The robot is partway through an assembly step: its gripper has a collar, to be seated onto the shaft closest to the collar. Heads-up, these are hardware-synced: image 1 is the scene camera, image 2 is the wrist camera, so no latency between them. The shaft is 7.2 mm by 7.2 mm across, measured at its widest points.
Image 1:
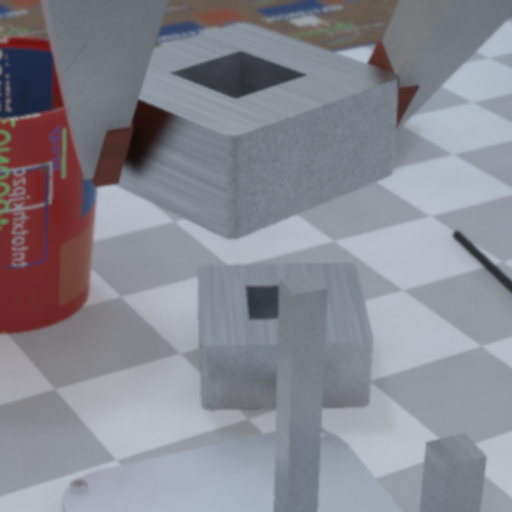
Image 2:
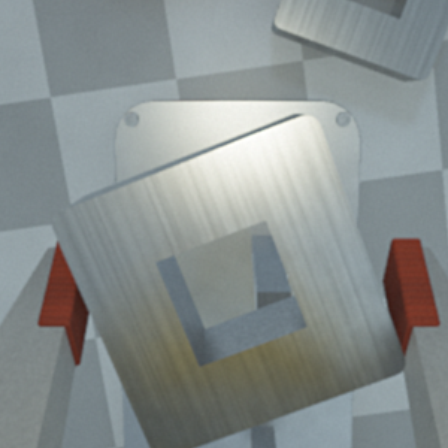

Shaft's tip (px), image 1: [303, 283]
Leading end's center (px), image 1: [237, 171]
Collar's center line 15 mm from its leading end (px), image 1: [238, 97]
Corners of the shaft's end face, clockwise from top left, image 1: [279, 278], [312, 272], [327, 288], [293, 294]
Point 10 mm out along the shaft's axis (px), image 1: [304, 237]
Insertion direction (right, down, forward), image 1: [0.00, 0.83, 0.55]
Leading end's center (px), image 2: [233, 266]
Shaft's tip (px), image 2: [274, 308]
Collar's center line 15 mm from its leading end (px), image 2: [232, 287]
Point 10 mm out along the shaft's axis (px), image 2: [276, 322]
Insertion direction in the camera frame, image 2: [0.00, -0.19, 0.98]
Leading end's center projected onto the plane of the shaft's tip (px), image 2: [233, 245]
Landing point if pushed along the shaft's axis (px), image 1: [237, 260]

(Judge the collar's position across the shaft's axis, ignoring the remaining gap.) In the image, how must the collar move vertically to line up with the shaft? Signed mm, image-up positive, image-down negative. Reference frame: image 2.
-13.6 mm

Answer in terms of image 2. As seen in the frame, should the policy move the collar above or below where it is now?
Below

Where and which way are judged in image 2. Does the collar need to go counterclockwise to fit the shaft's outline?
No

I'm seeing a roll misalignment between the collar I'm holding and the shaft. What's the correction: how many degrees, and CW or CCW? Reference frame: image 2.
21° CW

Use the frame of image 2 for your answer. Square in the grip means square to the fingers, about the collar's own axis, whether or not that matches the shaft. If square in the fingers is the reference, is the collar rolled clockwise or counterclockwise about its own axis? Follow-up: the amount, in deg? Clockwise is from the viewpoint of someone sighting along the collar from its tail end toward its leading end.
Counterclockwise, 21°

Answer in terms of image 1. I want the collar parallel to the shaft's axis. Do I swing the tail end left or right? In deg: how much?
0°

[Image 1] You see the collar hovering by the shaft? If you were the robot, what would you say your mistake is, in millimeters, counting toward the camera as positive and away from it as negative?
-9.1 mm

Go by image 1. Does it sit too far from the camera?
Yes.
